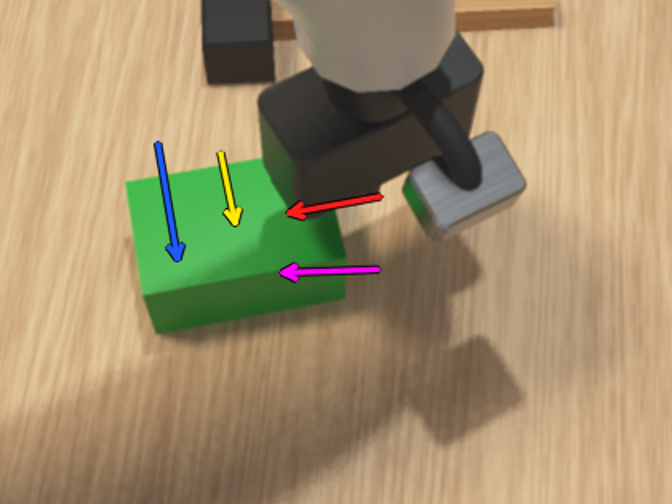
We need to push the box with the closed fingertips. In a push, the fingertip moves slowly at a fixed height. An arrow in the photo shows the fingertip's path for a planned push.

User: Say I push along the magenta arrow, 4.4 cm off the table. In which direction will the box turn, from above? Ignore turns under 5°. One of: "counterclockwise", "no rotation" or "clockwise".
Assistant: clockwise

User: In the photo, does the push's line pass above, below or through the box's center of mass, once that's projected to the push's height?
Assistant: Below it

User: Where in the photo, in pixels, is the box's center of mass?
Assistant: (237, 241)

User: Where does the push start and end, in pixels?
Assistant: From (377, 269) to (282, 272)
